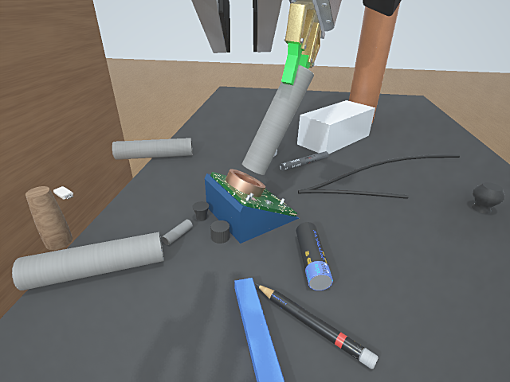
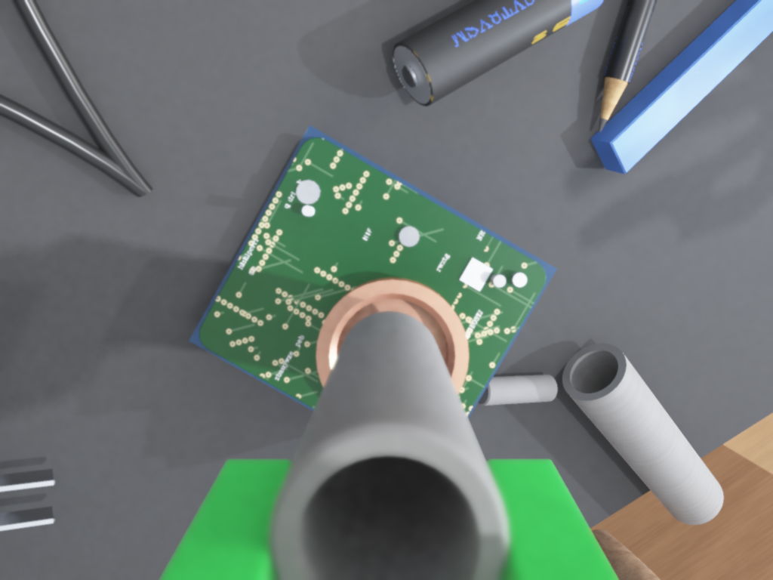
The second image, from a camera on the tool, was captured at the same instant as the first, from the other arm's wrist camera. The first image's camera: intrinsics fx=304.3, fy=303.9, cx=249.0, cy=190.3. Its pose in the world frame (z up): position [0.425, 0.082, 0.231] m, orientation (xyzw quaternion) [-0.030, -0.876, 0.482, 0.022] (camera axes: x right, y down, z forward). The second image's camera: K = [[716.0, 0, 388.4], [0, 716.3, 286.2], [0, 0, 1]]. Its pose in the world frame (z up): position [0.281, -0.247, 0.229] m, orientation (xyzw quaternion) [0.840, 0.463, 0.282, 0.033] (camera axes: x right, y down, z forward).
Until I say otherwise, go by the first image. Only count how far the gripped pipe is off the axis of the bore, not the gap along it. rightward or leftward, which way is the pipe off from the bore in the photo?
rightward
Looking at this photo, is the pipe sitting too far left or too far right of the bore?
It's sitting too far right.
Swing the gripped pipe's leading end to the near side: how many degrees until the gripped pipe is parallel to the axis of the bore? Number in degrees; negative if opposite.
0
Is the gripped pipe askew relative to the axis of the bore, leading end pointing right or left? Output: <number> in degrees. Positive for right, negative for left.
0
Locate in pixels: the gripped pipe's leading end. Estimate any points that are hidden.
(253, 169)
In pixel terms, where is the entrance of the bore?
(247, 178)
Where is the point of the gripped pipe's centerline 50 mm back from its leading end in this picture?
(273, 128)
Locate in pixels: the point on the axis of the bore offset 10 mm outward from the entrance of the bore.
(251, 170)
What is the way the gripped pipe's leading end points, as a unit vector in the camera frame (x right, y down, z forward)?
[-0.43, 0.87, 0.22]
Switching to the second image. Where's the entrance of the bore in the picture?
(392, 356)
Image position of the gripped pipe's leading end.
(389, 360)
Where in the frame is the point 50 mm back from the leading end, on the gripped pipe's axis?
(389, 404)
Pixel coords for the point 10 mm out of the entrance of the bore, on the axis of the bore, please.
(392, 362)
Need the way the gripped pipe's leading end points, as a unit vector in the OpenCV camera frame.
[0.00, -0.08, 1.00]
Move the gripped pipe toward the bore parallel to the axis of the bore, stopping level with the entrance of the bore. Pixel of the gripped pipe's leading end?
(389, 353)
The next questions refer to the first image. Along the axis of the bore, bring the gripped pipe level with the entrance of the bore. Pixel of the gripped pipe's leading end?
(248, 178)
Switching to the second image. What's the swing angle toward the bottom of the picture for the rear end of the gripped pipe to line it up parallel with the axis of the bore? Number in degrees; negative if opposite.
0
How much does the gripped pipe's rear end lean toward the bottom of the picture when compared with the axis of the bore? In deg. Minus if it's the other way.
0
